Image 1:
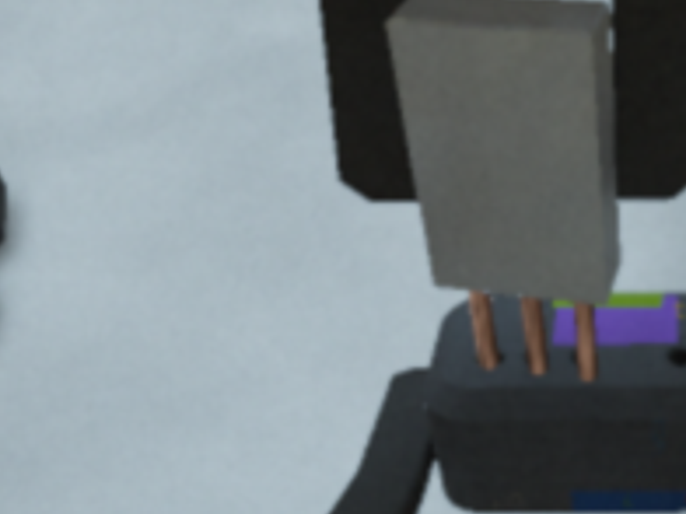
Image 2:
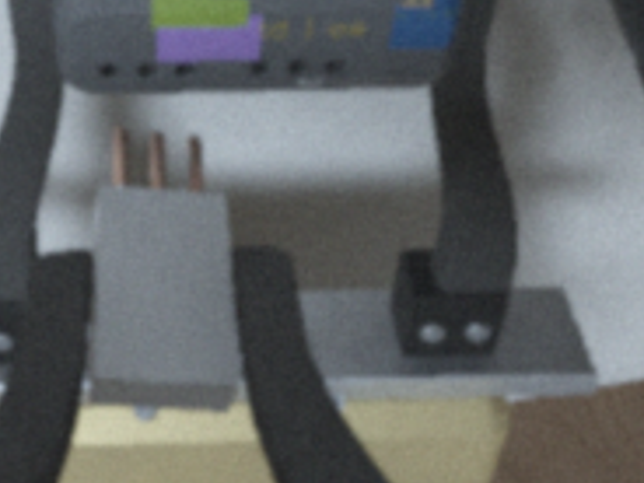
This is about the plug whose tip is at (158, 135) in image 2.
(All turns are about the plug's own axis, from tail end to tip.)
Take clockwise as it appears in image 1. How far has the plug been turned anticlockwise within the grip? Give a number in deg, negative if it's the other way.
-10
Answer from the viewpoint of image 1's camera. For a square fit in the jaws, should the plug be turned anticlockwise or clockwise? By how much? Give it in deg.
10° anticlockwise
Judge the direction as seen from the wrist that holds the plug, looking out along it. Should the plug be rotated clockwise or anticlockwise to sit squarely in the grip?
Anticlockwise
